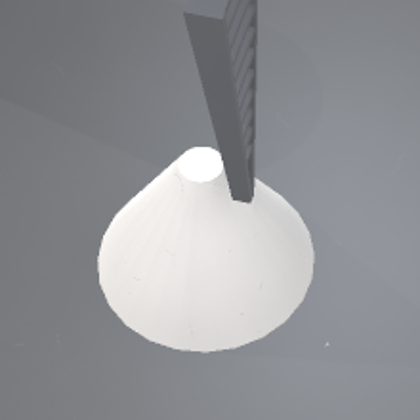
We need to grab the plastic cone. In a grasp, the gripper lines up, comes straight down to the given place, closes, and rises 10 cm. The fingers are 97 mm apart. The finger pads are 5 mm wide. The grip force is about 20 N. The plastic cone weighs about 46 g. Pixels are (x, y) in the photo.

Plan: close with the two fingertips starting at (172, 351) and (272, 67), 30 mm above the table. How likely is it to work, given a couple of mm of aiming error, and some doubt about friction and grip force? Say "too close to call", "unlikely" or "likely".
too close to call
